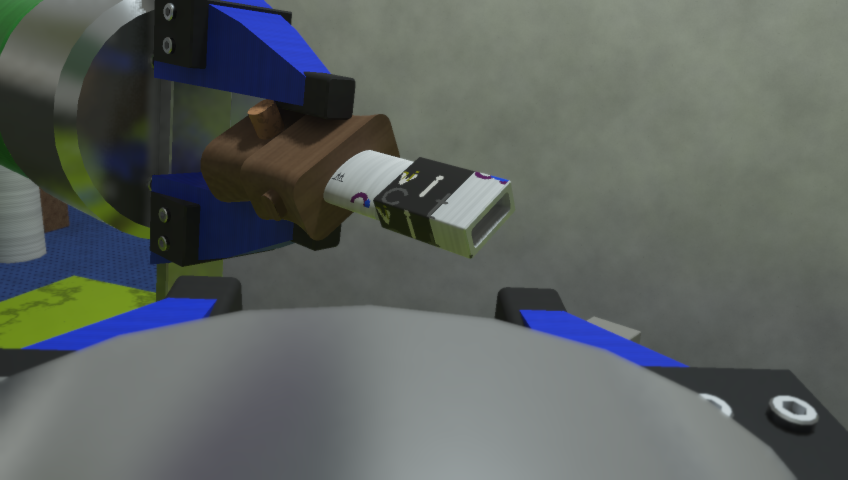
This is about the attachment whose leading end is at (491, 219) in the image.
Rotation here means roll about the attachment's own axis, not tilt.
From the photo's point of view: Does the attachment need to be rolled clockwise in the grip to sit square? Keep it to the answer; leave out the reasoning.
Yes

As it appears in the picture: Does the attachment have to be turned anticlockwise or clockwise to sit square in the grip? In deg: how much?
Clockwise, 31°

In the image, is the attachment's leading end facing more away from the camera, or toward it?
Toward

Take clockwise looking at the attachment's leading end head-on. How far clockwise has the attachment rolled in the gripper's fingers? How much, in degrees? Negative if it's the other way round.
-31

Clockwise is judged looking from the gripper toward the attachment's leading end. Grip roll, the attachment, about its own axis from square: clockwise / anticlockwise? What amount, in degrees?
Clockwise, 31°
